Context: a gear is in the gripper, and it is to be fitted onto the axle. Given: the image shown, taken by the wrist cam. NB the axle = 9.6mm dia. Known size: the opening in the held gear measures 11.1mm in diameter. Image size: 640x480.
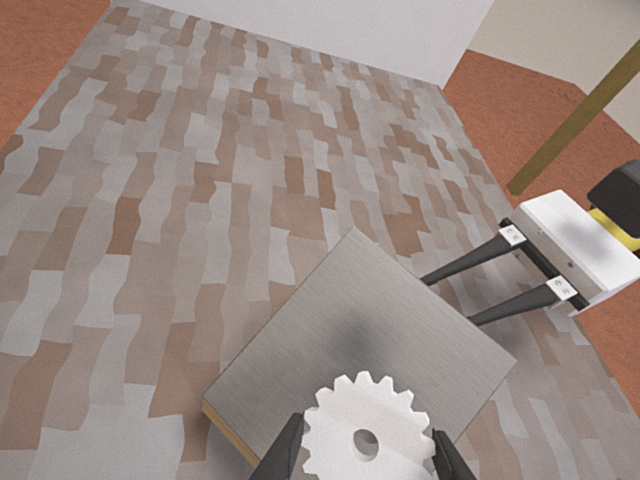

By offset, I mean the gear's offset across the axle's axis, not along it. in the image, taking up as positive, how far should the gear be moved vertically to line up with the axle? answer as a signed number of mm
+2 mm
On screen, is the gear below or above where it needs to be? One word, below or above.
below
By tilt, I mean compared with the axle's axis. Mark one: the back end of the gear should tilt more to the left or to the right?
right
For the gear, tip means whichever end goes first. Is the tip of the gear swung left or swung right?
It's swung right.
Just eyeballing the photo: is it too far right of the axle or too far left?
It's too far left.
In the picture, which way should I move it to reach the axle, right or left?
right
